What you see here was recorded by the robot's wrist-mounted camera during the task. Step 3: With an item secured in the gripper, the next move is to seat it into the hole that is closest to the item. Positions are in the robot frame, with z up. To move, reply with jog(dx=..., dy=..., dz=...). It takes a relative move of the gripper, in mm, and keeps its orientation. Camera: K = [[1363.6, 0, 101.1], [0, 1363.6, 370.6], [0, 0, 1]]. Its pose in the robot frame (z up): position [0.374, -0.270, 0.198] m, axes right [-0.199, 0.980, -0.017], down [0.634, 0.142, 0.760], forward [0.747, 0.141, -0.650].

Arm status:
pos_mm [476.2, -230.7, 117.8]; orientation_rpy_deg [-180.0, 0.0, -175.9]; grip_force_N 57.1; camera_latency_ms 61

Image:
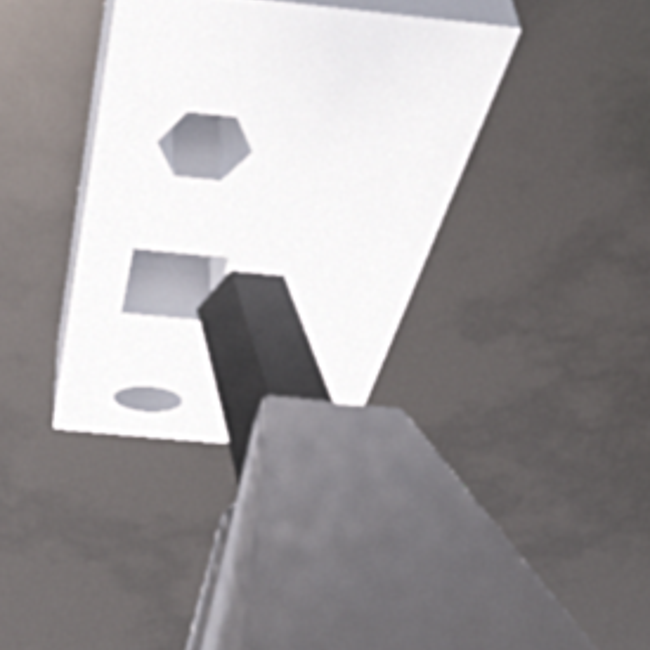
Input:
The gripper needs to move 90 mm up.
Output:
jog(dx=0.0, dy=0.0, dz=90.0)
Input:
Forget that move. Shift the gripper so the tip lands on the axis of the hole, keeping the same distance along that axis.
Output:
jog(dx=0.3, dy=-4.4, dz=0.0)
